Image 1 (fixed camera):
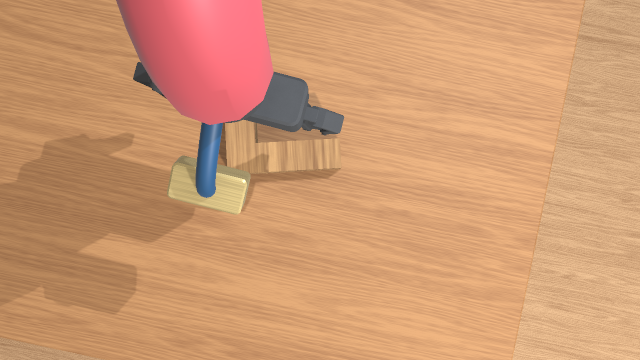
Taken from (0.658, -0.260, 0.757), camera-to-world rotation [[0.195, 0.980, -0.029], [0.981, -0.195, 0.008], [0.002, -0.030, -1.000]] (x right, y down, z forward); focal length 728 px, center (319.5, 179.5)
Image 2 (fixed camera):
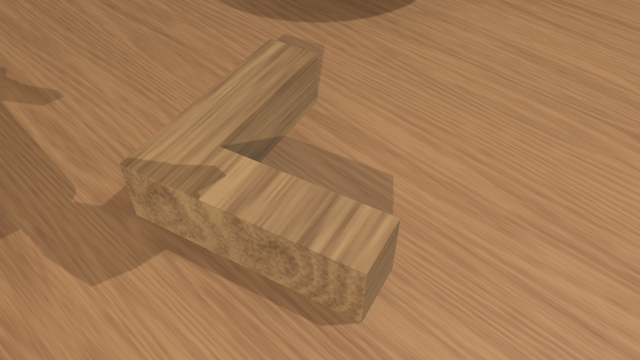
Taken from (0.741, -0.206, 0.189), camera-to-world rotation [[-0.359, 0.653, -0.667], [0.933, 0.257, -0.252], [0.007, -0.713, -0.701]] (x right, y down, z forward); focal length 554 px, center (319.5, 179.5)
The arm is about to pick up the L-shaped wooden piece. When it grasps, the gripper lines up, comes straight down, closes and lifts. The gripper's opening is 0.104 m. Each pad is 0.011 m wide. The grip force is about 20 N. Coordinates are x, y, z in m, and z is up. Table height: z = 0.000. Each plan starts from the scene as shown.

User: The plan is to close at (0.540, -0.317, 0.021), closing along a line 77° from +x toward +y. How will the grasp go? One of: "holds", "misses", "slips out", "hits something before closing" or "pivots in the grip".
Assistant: holds

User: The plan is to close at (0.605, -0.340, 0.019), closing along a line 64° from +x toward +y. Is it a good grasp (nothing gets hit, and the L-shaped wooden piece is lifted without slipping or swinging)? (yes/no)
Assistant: no
